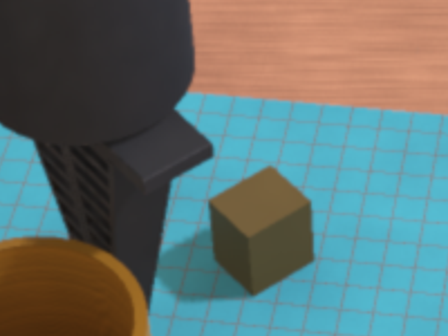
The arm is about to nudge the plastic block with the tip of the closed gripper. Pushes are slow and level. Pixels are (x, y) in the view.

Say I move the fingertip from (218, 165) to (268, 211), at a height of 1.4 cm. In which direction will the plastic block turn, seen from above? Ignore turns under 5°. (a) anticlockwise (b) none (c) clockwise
c
